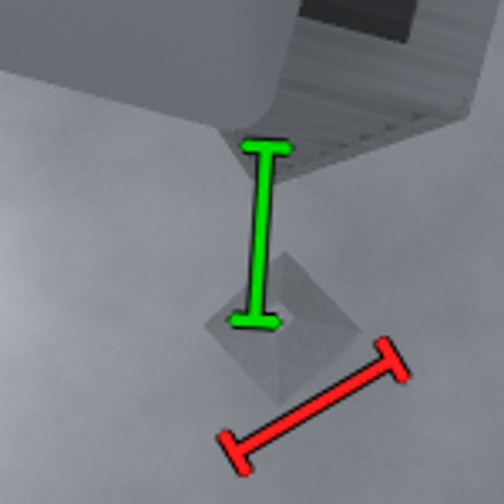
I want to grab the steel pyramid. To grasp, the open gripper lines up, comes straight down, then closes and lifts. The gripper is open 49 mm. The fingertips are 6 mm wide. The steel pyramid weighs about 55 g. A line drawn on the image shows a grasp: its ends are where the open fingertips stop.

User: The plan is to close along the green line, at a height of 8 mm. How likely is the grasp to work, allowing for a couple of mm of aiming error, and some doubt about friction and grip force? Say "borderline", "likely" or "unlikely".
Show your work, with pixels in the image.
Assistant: Open fingertips: (254, 320) and (266, 146)
Way in: a finger hits the steel pyramid at (263, 318).
Answer: unlikely
